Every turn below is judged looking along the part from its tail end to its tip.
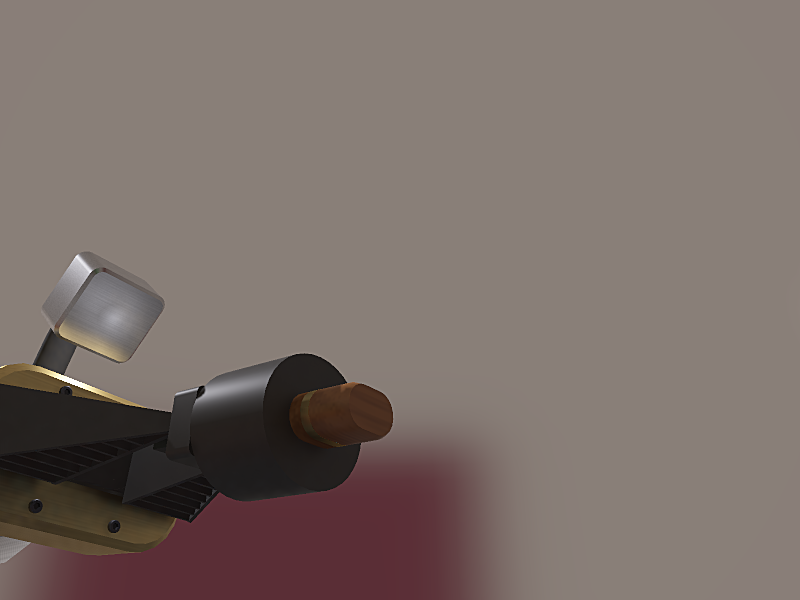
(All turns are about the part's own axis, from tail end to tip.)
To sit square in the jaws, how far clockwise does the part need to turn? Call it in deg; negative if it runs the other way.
-2

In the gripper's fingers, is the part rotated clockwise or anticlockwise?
clockwise

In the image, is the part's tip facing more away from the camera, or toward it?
toward
